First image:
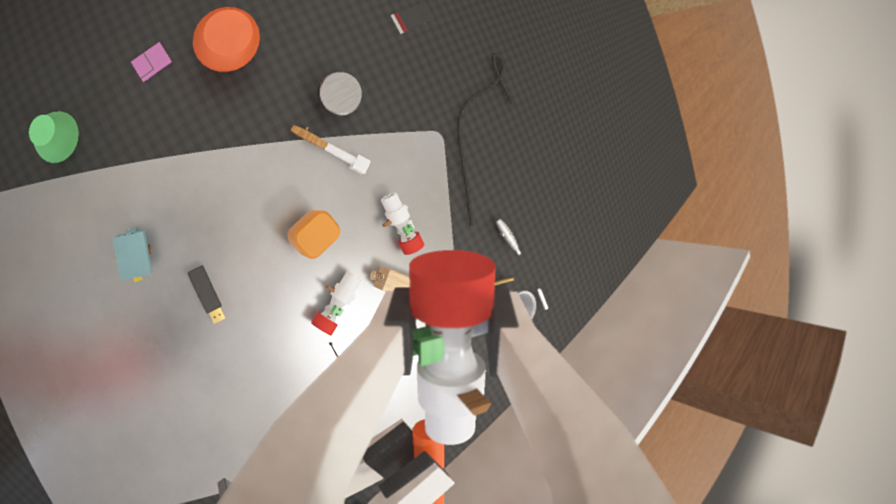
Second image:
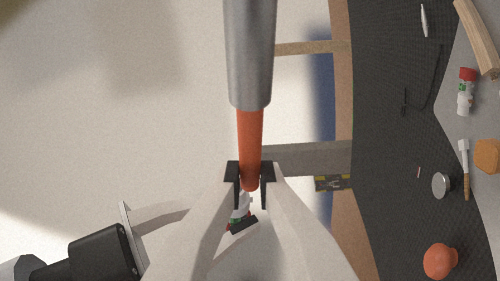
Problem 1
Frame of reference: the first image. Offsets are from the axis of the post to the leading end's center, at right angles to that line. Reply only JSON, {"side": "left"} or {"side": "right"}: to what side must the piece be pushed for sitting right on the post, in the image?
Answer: {"side": "left"}

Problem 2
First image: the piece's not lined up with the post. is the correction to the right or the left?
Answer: to the left

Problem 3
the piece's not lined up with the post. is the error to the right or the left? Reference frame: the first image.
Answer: to the right

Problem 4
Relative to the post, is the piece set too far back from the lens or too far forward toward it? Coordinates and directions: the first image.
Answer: Too far forward toward the lens, 8.5 mm.

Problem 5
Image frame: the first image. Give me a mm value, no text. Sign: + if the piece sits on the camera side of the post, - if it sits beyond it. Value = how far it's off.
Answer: 8.5
